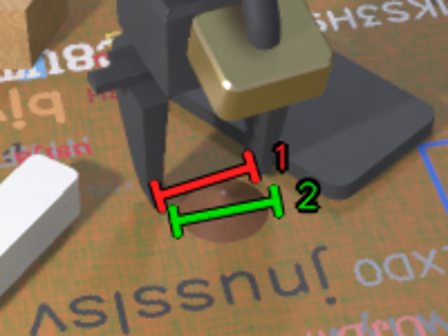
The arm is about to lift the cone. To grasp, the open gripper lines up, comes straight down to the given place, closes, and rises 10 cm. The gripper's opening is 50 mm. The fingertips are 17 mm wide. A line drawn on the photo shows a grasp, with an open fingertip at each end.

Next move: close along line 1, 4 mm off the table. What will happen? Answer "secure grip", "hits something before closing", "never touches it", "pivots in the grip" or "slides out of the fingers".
slides out of the fingers
